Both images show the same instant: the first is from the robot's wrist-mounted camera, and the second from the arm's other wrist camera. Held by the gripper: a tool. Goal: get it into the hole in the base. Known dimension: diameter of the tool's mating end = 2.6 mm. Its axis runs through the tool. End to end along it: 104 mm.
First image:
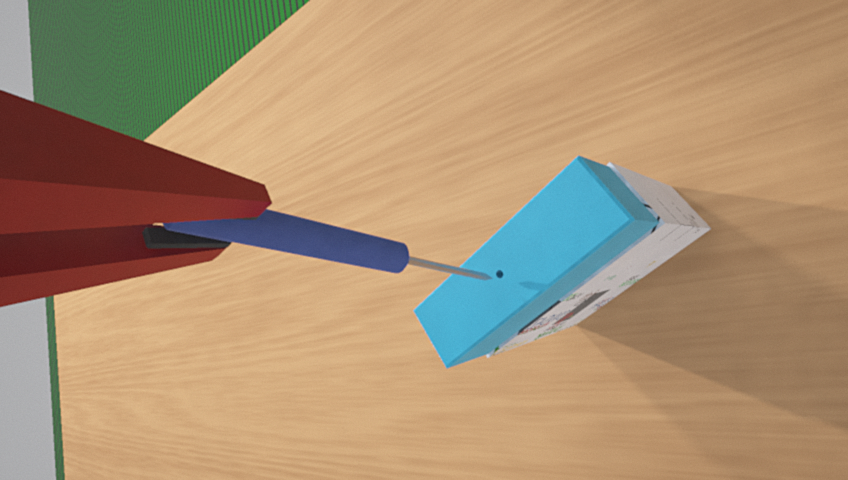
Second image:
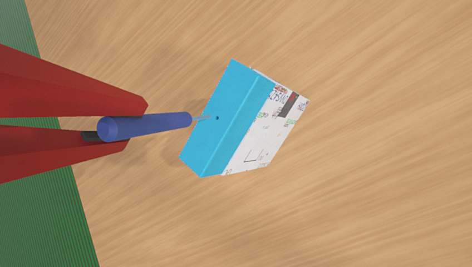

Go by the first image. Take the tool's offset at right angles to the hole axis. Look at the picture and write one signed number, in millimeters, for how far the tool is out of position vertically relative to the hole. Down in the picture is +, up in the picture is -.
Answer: +1 mm
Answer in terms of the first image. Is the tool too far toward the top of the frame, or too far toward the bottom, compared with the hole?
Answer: Too far toward the bottom
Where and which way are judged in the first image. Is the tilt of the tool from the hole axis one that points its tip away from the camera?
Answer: No
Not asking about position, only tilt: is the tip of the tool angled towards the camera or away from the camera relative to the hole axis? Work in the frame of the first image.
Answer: Towards
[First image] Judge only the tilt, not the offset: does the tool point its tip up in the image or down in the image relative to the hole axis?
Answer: Down
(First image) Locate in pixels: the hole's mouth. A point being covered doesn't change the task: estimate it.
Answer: [499, 274]
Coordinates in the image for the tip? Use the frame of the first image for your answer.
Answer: [492, 278]
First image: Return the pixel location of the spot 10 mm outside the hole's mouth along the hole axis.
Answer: [484, 275]
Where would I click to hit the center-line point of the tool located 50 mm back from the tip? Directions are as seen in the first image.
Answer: [374, 252]
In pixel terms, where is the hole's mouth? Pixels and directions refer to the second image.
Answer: [217, 118]
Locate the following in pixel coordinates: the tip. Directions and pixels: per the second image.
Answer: [211, 116]
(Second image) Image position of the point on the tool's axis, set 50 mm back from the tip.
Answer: [177, 120]
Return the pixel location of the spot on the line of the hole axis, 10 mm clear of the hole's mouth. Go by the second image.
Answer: [209, 116]
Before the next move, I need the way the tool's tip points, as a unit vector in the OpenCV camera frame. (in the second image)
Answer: [0.28, -0.11, 0.96]
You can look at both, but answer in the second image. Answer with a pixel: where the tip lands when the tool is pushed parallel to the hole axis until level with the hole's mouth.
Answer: [216, 116]
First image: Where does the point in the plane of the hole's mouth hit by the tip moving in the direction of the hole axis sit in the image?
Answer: [501, 277]
